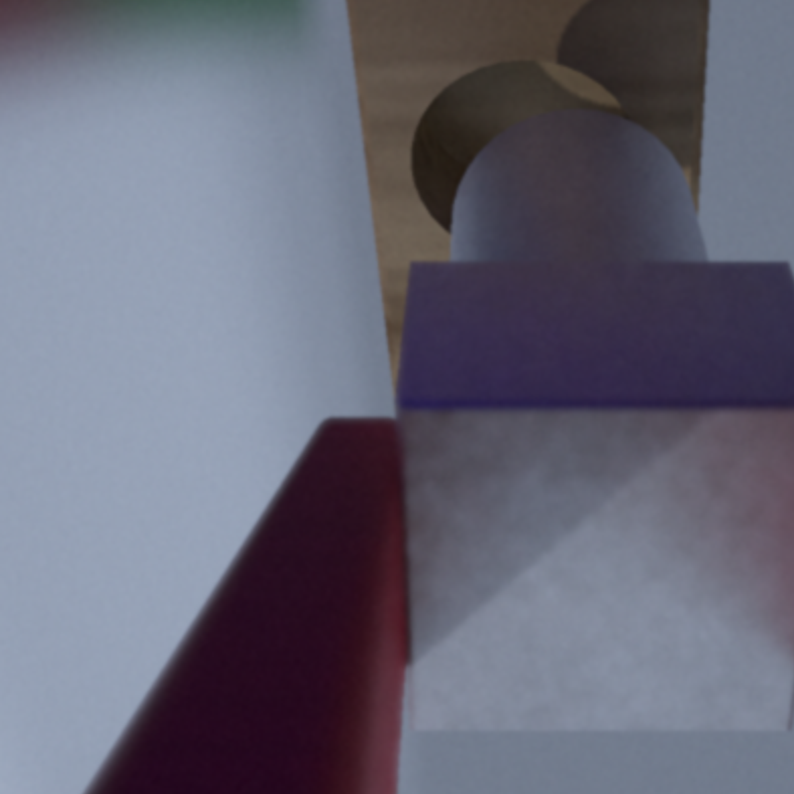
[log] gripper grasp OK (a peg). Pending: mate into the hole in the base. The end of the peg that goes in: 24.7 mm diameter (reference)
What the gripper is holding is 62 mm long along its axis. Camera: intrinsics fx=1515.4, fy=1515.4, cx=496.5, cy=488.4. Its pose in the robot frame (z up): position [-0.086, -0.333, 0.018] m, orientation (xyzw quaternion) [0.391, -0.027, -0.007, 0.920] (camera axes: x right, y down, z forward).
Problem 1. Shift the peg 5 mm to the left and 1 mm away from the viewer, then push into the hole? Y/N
No. Tilt the peg's rear end 2° to the left and 10° away from the viewer, pivoting on its leading end. Then make that move, and slide it straight in.
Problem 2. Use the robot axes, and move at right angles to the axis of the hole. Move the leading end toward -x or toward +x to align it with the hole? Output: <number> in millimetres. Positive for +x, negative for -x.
-5
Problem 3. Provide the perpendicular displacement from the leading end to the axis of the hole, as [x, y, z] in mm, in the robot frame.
[-5.1, 0.0, 0.5]
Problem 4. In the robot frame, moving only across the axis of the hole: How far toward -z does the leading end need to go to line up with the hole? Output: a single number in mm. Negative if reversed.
-1
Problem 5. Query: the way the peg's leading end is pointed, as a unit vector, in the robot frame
[-0.04, -0.98, 0.18]
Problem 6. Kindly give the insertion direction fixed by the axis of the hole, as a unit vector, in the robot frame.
[0.00, -1.00, 0.00]
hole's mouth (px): (524, 164)
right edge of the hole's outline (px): (639, 166)
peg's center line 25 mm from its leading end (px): (583, 331)
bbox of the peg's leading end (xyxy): [472, 122, 671, 307]
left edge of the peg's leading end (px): (472, 218)
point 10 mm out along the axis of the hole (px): (522, 216)
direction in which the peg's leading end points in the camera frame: [0.00, -0.55, 0.83]
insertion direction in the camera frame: [0.03, -0.69, 0.72]
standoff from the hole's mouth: 11 mm
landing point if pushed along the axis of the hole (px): (571, 159)
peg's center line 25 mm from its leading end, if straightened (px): (572, 373)
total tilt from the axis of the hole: 11°
